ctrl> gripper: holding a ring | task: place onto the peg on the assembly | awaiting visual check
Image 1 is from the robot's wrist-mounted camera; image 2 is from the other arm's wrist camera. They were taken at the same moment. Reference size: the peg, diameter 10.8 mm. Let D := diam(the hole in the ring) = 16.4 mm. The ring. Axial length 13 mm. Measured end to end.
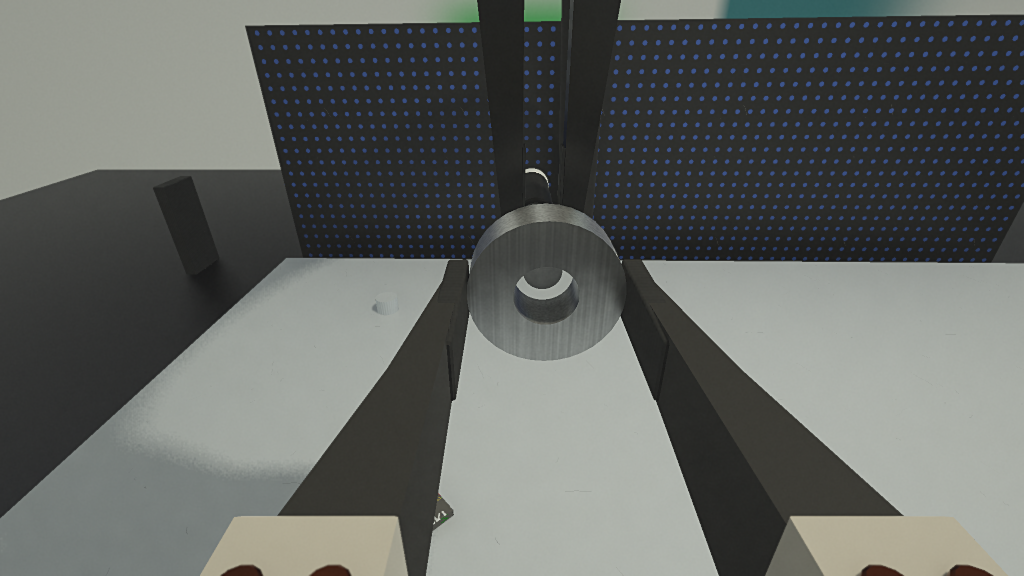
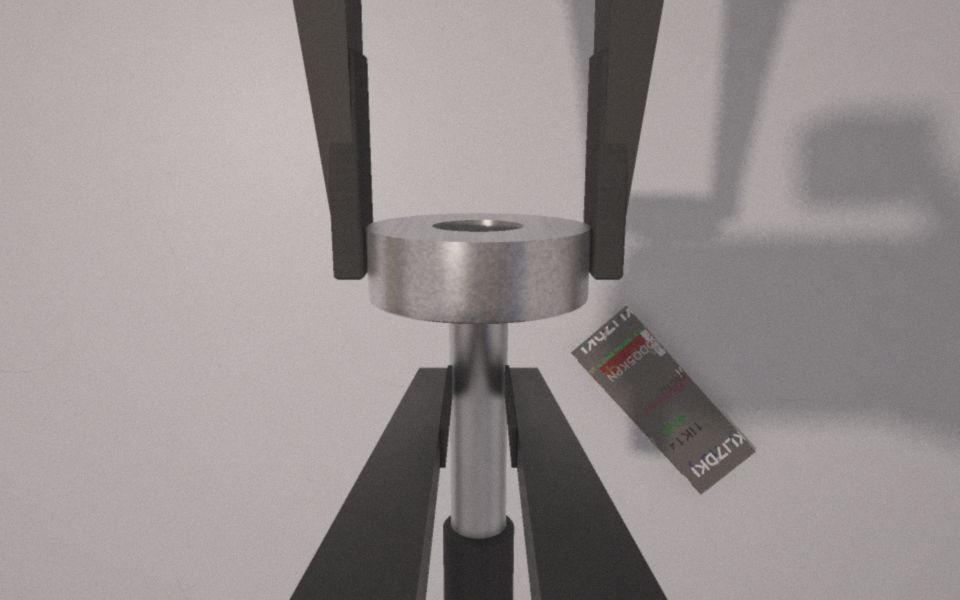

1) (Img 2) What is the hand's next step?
It's lined up and straight, so guide it straight on.
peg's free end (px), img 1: (542, 271)
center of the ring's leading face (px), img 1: (543, 273)
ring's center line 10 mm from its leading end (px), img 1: (545, 291)
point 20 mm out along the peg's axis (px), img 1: (547, 309)
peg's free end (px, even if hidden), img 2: (478, 306)
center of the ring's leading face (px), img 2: (478, 296)
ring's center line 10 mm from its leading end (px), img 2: (478, 241)
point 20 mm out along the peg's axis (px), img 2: (478, 196)
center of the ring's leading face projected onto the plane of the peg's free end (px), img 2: (478, 307)
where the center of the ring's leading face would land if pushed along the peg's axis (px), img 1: (542, 269)
